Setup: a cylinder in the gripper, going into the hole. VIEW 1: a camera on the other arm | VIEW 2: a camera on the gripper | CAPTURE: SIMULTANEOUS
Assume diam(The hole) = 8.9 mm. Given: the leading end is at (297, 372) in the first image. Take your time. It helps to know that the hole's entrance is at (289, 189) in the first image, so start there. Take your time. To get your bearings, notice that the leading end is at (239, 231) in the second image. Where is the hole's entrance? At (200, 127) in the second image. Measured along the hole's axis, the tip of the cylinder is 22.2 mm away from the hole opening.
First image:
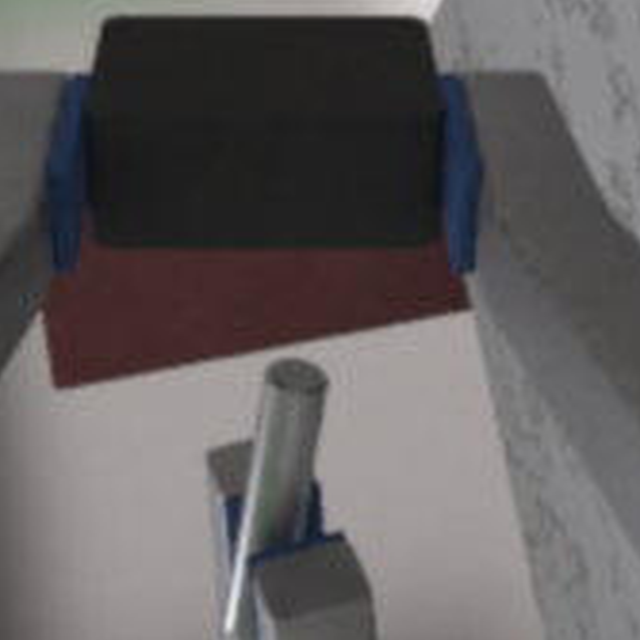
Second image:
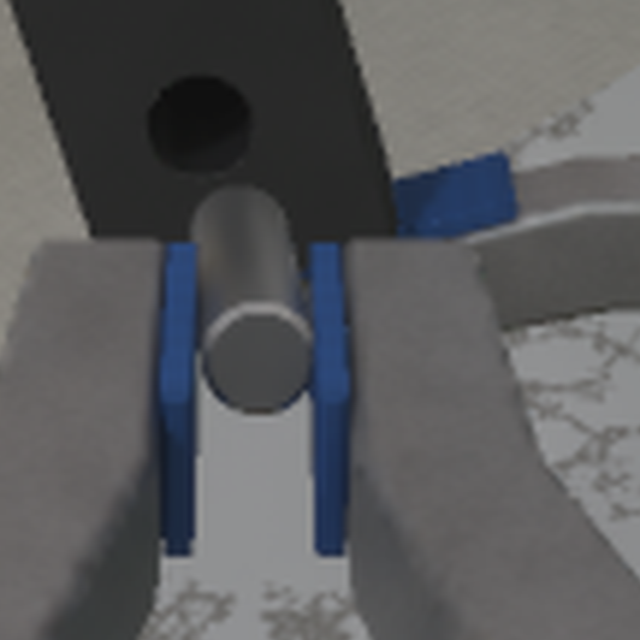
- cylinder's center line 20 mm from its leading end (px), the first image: (272, 520)
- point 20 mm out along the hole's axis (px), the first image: (288, 342)
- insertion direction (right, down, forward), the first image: [0.00, -0.93, -0.36]
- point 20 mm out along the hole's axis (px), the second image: (199, 218)
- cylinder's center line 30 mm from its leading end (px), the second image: (256, 340)
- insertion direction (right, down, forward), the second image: [-0.01, -0.31, 0.95]
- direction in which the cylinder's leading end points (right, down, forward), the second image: [-0.04, -0.15, 0.99]
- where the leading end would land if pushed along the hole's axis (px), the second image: (236, 129)
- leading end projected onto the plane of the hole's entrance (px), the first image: (299, 202)
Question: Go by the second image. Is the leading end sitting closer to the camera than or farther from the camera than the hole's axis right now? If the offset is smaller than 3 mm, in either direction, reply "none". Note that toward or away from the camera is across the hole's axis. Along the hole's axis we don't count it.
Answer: none
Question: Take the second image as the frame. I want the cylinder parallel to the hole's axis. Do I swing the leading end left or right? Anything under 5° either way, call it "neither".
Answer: neither
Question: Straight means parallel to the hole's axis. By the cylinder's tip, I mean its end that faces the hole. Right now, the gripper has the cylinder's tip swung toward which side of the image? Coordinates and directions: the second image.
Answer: Left
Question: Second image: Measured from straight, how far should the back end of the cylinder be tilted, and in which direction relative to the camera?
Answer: 9.2°, away from the camera
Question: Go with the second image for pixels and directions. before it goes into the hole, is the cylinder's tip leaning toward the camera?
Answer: no
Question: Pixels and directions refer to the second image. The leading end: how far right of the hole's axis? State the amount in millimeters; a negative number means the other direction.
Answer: 3
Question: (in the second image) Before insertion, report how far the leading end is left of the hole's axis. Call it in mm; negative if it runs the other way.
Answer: -3
